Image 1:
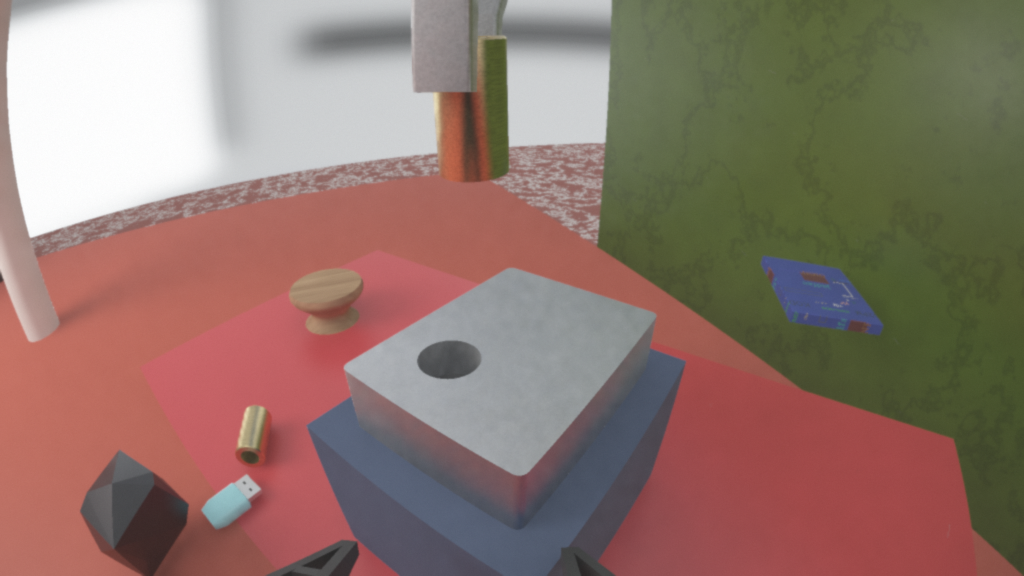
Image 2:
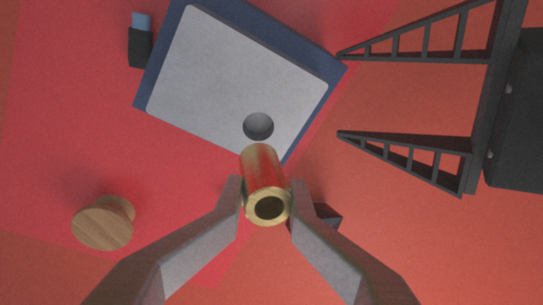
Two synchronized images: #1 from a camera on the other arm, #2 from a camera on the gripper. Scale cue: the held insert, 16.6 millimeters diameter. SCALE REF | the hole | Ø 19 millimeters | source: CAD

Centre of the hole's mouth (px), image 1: [449, 358]
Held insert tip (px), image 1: [474, 170]
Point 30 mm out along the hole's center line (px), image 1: [442, 265]
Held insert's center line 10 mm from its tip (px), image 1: [472, 129]
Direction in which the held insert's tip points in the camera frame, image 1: [0.02, 0.83, 0.56]
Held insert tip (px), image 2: [258, 160]
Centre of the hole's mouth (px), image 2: [258, 127]
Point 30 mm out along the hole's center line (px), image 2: [258, 150]
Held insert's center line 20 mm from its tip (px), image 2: [264, 188]
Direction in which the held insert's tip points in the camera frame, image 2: [-0.16, -0.47, 0.87]
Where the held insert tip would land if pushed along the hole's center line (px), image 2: [257, 113]
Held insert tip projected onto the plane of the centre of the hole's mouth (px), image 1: [479, 360]
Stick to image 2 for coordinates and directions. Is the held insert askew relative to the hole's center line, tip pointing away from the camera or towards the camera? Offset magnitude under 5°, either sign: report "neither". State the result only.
neither
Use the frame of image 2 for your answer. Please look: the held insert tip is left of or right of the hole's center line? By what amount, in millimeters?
0.3 mm left
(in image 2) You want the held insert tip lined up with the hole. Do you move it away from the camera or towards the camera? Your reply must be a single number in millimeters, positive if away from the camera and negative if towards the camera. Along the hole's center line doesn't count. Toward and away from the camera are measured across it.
+9.0
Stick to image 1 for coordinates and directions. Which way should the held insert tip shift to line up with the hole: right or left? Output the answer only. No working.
Left
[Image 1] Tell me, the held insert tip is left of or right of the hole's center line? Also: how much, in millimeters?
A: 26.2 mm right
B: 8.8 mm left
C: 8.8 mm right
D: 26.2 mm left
C
